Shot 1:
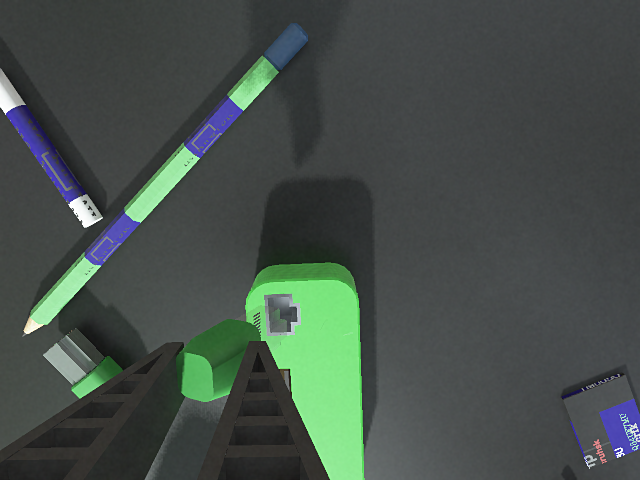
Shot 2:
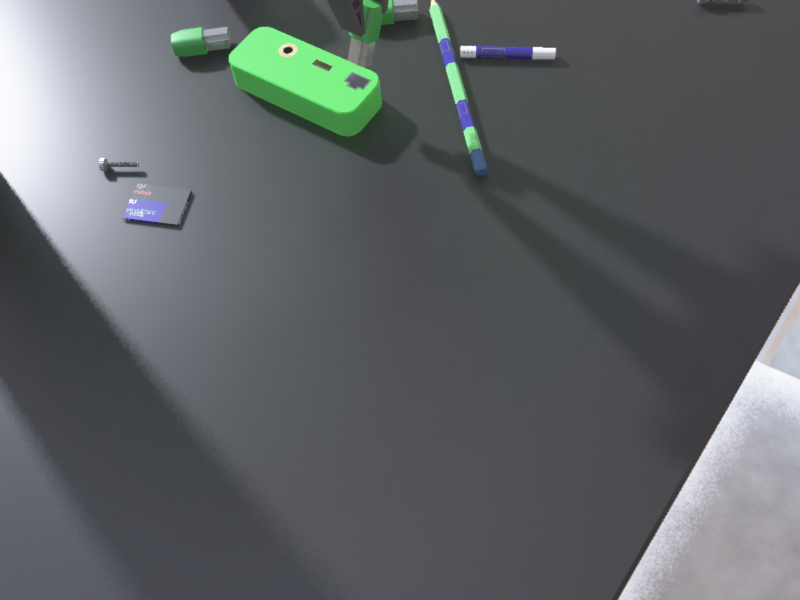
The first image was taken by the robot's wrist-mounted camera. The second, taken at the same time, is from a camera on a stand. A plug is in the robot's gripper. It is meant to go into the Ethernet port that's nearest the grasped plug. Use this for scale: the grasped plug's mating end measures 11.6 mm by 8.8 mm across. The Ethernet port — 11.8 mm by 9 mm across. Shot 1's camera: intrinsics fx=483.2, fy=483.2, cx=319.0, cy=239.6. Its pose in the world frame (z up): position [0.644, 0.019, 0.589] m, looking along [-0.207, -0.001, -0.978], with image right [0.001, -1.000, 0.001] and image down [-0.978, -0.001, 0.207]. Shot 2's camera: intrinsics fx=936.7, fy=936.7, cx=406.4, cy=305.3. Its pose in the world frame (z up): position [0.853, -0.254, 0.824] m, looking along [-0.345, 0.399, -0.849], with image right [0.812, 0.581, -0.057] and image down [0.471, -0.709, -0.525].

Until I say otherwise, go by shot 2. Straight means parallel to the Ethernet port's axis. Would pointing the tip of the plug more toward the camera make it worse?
Yes

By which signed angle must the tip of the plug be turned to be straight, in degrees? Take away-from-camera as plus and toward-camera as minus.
+19°

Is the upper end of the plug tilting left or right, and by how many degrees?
Right, 17 degrees

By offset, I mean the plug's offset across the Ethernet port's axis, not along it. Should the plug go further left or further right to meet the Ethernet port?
left

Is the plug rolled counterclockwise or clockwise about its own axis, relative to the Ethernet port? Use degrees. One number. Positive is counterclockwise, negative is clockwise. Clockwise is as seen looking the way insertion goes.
-2
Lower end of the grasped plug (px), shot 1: (270, 325)
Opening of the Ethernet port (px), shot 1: (279, 314)
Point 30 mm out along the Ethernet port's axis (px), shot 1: (270, 356)
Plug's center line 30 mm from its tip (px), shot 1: (205, 369)
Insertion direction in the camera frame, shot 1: [0.00, -0.21, 0.98]
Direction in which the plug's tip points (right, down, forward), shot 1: [0.43, -0.19, 0.88]
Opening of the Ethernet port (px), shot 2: (357, 80)
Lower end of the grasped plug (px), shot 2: (359, 63)
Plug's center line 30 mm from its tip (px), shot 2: (368, 10)
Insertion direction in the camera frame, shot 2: [0.06, 0.52, 0.85]
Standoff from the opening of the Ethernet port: 12.9 mm
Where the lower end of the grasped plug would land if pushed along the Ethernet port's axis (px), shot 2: (361, 80)
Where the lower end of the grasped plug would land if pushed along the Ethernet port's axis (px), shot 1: (274, 309)

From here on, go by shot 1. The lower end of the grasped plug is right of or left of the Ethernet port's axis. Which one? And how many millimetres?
Left, 1.8 mm

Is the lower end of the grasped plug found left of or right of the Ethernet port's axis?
Left

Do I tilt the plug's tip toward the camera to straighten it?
No.

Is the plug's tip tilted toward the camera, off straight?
Yes.
